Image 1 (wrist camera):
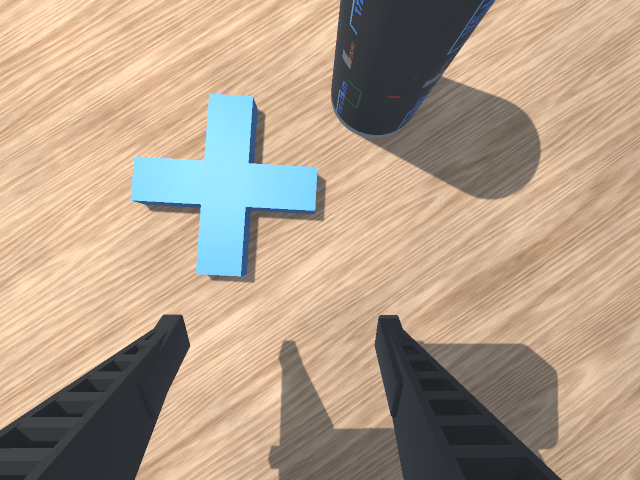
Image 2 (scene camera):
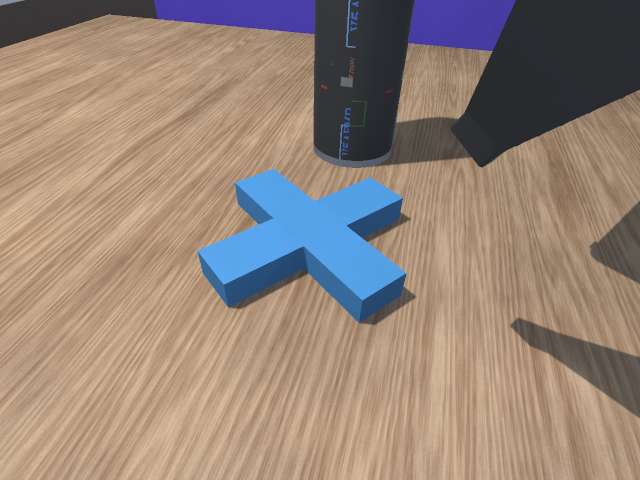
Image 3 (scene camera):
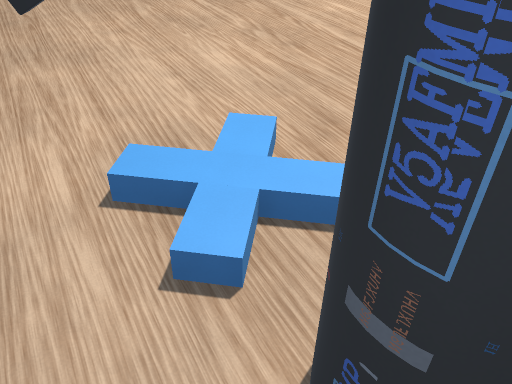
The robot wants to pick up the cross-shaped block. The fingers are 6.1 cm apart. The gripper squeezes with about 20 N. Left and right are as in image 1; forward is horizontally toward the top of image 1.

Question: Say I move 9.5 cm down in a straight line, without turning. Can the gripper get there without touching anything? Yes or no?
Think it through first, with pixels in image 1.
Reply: Path of the gripper's tip: (282, 330) to (298, 292)
Height above the table: 7.7 cm to -1.8 cm
After 7.4 cm, a finger hits the table at (357, 306).
Answer: No
